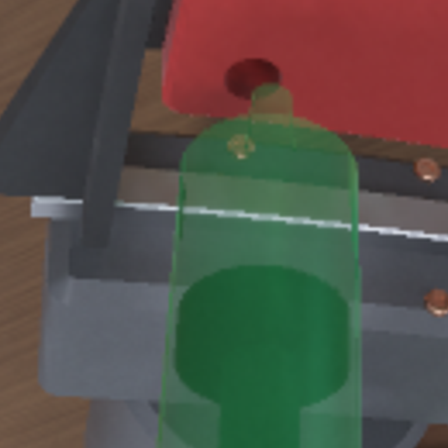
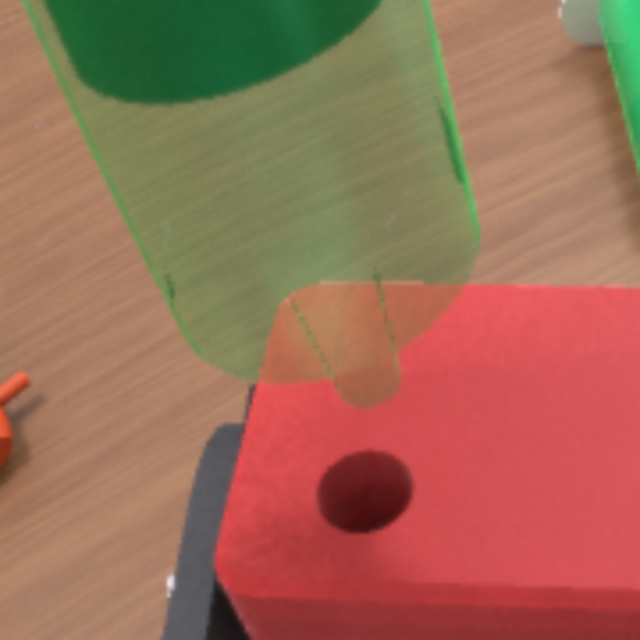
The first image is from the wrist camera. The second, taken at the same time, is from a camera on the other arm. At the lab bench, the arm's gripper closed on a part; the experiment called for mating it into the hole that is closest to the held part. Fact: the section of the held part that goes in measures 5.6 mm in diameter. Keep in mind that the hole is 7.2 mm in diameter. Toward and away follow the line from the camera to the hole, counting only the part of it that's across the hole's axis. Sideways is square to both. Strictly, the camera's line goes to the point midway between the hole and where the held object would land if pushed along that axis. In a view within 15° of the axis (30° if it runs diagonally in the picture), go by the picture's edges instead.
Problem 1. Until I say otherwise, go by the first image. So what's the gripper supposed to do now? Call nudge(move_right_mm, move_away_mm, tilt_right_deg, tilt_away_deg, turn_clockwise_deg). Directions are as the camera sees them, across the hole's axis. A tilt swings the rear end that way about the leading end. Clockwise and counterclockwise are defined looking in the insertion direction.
nudge(-2.0, 3.6, 5, 0, 0)
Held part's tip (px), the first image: (271, 97)
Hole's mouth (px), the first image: (252, 79)
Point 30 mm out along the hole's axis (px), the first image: (265, 265)
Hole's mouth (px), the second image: (364, 491)
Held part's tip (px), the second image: (370, 382)
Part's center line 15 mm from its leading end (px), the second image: (312, 228)
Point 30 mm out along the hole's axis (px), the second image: (275, 173)
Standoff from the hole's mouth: 7.3 mm
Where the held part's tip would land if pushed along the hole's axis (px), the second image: (386, 445)
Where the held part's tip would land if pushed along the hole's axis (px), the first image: (268, 56)

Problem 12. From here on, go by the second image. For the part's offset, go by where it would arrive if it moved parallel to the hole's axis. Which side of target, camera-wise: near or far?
Far.

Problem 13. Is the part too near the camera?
No
